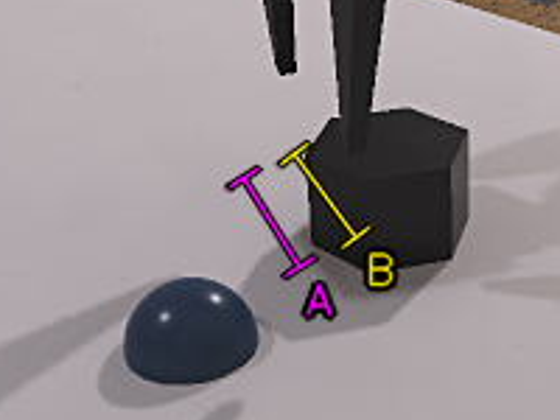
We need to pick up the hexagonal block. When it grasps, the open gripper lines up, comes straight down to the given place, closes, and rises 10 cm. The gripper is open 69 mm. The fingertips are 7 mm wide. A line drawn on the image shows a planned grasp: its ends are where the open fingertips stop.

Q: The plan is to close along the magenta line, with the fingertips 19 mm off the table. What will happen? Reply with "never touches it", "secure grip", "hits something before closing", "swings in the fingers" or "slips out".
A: never touches it
